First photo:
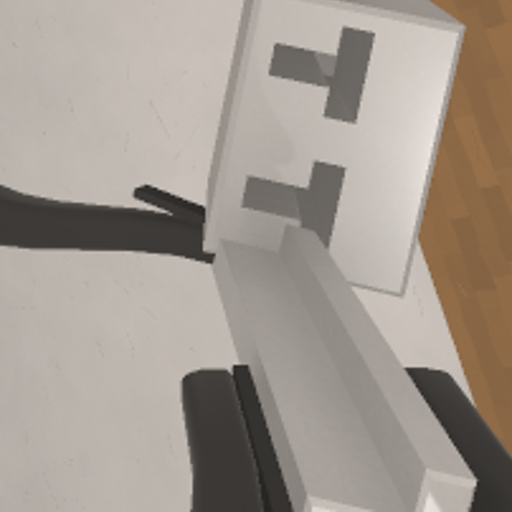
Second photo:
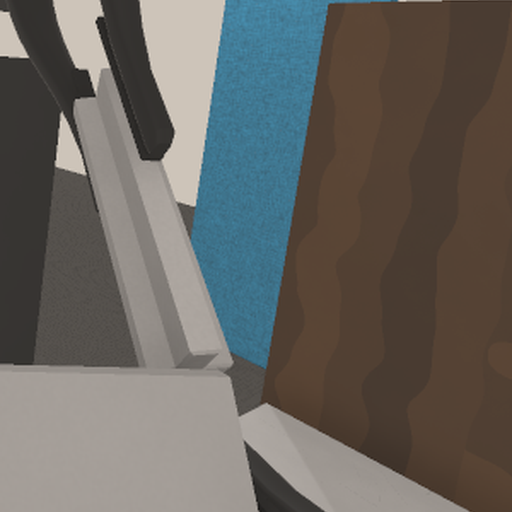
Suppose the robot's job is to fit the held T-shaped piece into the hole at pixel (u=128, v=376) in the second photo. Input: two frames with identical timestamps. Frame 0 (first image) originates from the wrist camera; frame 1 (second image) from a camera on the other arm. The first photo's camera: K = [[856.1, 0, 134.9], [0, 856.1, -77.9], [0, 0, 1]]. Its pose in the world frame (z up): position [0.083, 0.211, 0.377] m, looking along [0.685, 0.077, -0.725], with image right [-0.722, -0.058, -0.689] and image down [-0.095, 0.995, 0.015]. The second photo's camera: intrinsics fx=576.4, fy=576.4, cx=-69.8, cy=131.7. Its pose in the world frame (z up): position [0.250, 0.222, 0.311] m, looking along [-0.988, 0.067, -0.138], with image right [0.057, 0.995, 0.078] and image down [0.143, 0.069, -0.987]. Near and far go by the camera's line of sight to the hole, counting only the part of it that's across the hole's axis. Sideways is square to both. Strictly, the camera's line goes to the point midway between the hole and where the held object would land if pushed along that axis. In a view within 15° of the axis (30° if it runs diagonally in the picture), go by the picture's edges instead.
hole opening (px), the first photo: (290, 201)
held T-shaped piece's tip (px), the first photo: (259, 262)
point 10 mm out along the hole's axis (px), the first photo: (294, 226)
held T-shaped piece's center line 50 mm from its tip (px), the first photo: (340, 451)
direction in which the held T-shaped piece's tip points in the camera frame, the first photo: [-0.03, -0.01, 1.00]
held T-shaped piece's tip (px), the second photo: (195, 365)
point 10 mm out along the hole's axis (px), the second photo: (120, 318)
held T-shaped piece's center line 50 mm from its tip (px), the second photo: (121, 133)
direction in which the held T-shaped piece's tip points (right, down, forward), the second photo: [0.06, 0.80, -0.60]
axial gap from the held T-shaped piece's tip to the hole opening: 1.6 mm
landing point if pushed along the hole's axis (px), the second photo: (196, 375)
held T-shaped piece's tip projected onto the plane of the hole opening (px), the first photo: (258, 258)

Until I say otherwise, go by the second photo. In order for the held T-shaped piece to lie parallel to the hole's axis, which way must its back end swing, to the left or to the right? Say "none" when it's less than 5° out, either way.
right

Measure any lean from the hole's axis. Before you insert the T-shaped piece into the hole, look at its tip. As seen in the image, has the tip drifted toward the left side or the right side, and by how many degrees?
The right side, 7 degrees

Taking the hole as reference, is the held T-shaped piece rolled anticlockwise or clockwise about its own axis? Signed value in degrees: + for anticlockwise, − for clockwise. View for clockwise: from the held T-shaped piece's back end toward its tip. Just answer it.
-4

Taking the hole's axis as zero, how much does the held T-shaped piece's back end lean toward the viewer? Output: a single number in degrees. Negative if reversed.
-5

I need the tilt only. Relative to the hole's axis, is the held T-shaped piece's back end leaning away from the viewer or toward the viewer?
away
